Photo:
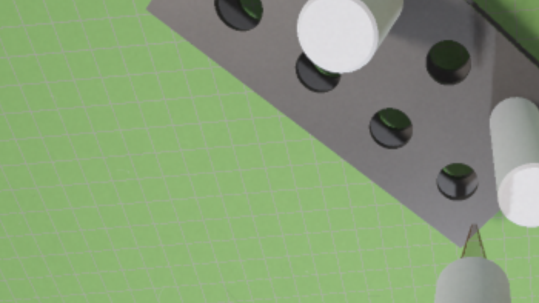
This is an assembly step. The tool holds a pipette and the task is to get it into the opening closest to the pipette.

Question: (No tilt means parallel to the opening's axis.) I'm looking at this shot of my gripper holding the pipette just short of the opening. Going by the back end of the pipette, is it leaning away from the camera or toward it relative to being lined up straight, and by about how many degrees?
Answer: Toward the camera, 3°
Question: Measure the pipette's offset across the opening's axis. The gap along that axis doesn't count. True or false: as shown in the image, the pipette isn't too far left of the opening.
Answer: True
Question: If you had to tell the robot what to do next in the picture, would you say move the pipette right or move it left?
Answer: I'd say move it left.
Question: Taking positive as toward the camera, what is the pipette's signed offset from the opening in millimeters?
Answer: +3.2 mm
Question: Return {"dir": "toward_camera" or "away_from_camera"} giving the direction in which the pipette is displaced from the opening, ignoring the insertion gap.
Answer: {"dir": "toward_camera"}
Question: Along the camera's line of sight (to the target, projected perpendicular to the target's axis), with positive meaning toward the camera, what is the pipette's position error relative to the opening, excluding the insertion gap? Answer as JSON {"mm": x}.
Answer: {"mm": 3.2}
